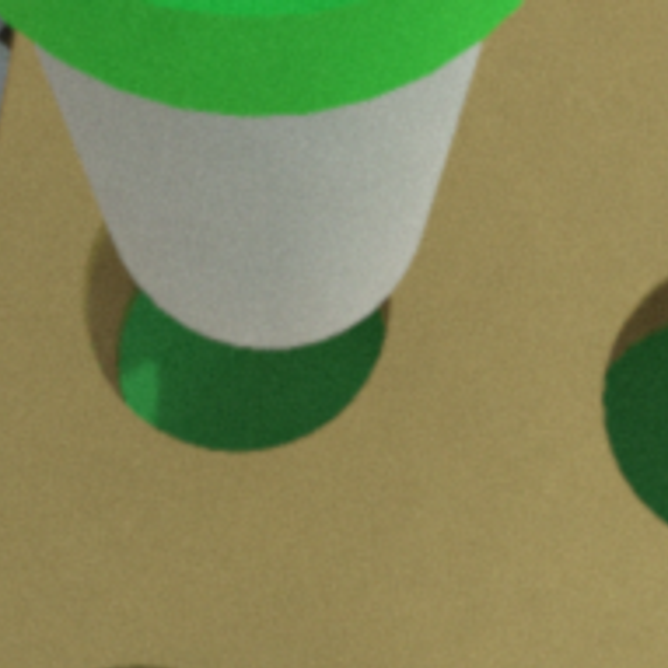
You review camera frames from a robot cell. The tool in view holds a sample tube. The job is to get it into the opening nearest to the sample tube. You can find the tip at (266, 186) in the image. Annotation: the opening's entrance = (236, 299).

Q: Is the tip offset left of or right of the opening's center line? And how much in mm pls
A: Right, 4 mm
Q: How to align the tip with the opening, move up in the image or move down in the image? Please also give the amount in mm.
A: Down, 1 mm
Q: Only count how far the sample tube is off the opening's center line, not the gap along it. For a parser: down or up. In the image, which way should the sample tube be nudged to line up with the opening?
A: down
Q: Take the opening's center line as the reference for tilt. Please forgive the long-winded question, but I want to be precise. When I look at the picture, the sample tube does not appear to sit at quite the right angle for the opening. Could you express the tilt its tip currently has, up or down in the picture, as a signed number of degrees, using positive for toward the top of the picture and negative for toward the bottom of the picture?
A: +4.9°
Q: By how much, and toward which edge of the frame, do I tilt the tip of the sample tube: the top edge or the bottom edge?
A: 4.9° toward the bottom edge
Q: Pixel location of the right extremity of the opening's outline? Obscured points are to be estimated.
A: (390, 301)
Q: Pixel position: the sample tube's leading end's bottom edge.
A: (266, 333)
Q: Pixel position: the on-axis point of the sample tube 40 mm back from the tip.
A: (259, 35)
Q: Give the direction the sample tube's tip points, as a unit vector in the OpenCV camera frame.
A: [-0.09, -0.08, 0.99]
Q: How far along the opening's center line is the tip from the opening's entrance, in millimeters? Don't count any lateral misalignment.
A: Hard to tell from nearly end-on: roughly 19 to 40 mm. A side view would settle it.
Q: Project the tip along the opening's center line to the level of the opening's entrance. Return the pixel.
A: (286, 292)
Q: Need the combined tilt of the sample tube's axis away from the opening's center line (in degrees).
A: 5.7°
